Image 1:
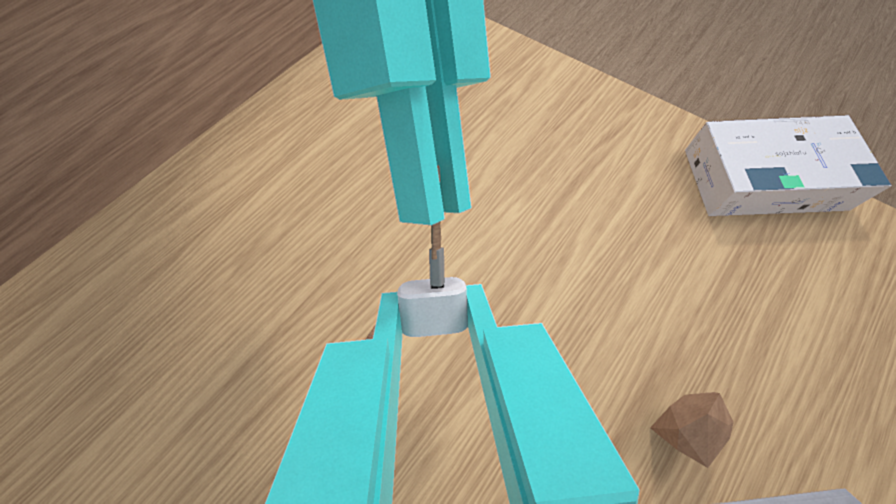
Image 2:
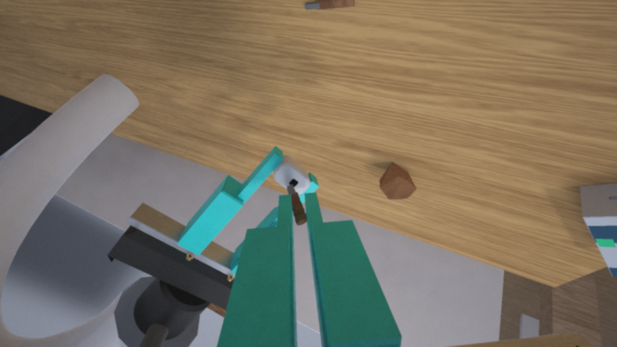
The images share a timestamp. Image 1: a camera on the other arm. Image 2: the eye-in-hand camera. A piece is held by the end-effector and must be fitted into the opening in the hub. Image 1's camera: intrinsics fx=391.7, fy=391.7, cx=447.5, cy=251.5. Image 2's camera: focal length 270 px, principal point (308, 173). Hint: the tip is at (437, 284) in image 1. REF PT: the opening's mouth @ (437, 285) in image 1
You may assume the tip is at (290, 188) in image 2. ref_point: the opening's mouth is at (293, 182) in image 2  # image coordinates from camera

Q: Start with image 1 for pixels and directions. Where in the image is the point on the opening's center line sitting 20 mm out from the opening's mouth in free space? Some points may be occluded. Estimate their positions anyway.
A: (433, 232)
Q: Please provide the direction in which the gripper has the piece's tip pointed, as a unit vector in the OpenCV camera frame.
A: [0.02, 0.97, 0.25]
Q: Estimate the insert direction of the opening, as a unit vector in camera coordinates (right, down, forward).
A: [0.07, 0.95, 0.32]
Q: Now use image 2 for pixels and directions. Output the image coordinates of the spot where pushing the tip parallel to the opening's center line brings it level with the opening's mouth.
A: (290, 186)
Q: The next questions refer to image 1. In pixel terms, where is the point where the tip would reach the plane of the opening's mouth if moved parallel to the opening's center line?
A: (437, 289)
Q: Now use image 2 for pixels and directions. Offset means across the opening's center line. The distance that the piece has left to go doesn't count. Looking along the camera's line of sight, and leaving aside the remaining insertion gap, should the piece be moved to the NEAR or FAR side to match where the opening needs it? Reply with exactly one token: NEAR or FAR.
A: NEAR
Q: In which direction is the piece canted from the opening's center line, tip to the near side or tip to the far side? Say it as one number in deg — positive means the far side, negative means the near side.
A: 0
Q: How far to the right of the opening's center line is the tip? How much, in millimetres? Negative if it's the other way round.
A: -3
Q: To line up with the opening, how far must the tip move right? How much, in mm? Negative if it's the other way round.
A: 3
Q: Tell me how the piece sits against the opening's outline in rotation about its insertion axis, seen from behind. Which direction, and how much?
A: Clockwise, 25 degrees
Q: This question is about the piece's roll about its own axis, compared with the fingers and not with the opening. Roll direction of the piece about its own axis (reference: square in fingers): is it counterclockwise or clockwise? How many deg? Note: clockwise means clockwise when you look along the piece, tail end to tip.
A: 21 degrees counterclockwise
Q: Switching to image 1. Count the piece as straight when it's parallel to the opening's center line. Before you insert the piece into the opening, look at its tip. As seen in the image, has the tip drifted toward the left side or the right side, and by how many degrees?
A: The left side, 3 degrees
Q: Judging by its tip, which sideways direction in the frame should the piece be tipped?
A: Right
